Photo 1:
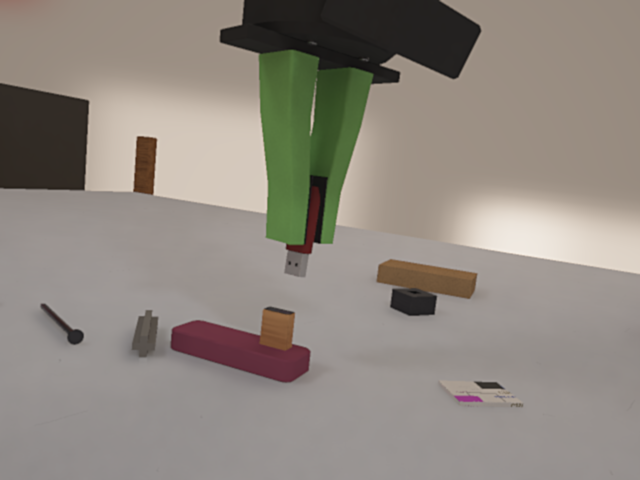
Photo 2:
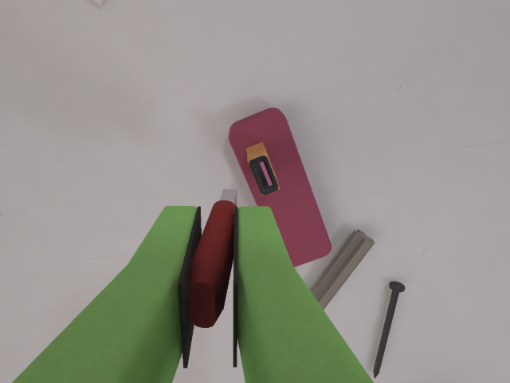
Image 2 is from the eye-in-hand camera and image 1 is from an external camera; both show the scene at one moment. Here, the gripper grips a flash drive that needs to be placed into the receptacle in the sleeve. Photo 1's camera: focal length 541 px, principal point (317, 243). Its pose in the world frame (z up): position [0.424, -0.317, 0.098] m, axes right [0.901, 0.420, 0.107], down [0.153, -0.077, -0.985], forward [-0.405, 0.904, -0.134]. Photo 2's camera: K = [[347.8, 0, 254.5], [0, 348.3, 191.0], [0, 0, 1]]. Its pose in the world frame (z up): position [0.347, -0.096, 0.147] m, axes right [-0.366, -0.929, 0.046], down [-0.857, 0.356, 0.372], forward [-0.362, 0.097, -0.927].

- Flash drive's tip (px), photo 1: (294, 275)
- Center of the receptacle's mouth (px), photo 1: (279, 310)
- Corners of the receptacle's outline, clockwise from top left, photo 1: (265, 308), (270, 307), (292, 312), (287, 314)
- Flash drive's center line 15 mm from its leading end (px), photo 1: (299, 246)
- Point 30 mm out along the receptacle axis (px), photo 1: (285, 250)
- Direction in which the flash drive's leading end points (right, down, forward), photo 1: [-0.16, 0.99, 0.03]
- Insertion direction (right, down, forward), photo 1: [-0.11, 0.99, 0.13]
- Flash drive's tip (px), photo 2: (230, 206)
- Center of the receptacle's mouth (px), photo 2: (264, 175)
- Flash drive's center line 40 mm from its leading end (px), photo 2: (207, 288)
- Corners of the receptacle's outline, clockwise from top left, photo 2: (251, 163), (264, 158), (275, 187), (263, 192)
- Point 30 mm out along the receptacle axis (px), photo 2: (271, 210)
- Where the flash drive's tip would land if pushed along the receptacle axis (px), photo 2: (231, 188)
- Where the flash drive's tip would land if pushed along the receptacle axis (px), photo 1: (291, 305)
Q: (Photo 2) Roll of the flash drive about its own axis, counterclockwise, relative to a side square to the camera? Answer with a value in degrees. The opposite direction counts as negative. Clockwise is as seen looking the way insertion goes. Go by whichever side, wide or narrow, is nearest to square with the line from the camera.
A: 14
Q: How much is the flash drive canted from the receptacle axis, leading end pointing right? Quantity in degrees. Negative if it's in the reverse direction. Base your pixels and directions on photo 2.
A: 6
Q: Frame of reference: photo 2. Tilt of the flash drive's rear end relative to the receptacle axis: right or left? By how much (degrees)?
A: Left, 6 degrees
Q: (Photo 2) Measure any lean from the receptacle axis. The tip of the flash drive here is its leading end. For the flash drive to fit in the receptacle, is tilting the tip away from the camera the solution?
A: Yes
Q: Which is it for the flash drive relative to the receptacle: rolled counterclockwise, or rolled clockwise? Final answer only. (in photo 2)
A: Clockwise
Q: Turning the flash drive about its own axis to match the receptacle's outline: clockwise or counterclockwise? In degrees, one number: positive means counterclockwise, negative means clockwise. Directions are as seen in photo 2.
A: 23
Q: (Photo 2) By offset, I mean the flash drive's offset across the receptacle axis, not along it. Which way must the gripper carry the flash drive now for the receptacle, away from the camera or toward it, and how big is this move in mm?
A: Toward the camera, 4 mm.
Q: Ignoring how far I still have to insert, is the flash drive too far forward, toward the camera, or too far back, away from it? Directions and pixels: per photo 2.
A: It's too far back.
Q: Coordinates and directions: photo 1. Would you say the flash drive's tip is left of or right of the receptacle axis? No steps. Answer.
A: Right
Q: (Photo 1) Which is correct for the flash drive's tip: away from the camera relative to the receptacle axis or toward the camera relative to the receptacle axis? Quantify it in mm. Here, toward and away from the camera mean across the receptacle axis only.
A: Away, 11 mm
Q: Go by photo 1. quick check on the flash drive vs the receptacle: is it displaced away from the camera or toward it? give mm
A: away from the camera, 11 mm
